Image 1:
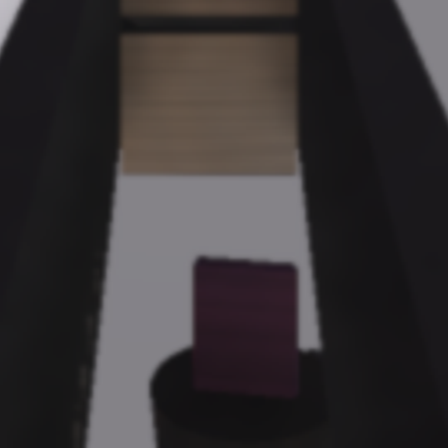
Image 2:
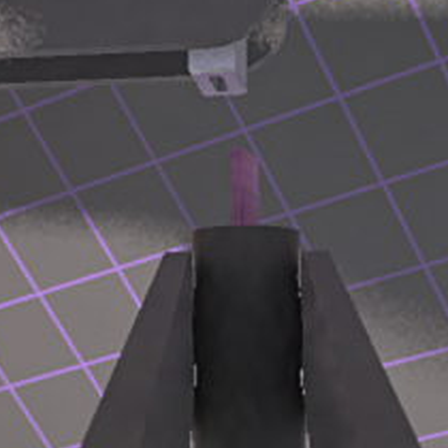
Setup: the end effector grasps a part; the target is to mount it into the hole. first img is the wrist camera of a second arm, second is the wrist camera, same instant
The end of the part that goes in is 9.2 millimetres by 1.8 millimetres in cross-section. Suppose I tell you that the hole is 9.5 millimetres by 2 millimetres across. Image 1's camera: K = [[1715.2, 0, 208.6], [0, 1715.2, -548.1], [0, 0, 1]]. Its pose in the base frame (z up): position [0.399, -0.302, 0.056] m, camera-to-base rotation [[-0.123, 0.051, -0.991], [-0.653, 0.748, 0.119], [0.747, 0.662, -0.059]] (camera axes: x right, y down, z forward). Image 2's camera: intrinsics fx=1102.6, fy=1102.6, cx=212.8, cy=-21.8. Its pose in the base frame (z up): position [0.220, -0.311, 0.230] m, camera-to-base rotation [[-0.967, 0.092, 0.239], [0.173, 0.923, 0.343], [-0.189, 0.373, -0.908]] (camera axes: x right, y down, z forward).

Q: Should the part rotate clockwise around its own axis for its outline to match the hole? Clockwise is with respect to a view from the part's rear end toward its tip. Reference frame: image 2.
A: Yes
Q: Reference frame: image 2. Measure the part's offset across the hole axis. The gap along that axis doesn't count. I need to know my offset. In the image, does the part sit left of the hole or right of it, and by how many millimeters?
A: Right of it, 3.6 mm
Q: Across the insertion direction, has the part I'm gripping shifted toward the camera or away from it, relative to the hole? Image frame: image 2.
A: It has shifted toward the camera.
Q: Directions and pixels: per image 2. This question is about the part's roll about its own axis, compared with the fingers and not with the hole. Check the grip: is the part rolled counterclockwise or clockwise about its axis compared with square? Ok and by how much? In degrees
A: 15 degrees counterclockwise
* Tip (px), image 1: (245, 264)
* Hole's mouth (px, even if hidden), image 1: (209, 159)
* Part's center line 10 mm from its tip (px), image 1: (245, 377)
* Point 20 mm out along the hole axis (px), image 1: (209, 391)
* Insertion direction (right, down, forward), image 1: [0.00, -1.00, -0.05]
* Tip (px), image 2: (244, 154)
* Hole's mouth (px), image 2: (219, 84)
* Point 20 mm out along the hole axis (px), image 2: (220, 221)
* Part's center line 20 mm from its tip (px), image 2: (247, 301)
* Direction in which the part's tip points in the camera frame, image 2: [-0.01, -0.94, 0.34]
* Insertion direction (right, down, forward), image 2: [-0.01, -0.94, 0.34]
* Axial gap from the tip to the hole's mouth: 11.1 mm
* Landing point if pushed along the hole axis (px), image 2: (243, 77)
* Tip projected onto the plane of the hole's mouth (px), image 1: (245, 137)
